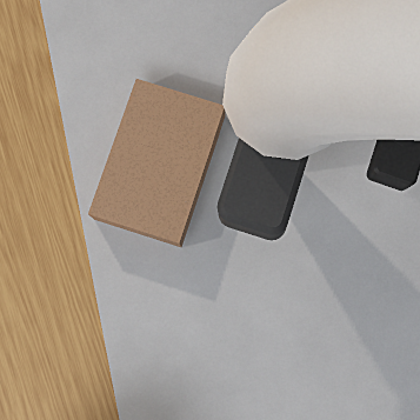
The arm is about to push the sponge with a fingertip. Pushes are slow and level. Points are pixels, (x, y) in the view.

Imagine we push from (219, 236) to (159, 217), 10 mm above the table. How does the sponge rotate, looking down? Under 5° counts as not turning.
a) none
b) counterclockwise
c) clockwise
c
